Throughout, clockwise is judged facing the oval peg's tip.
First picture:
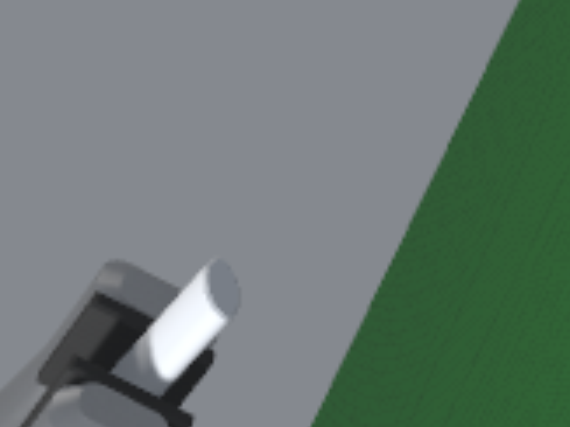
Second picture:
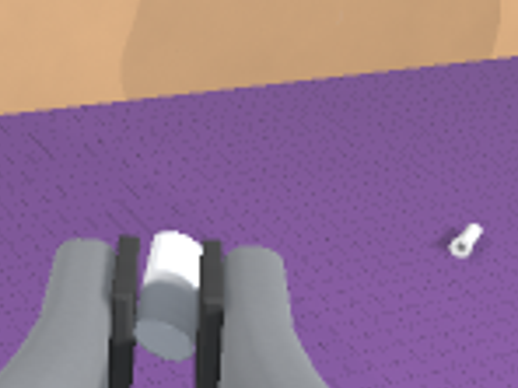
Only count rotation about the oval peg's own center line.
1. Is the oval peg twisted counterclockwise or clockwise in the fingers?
counterclockwise
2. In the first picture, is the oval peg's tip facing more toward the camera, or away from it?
toward
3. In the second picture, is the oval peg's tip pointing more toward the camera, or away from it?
away
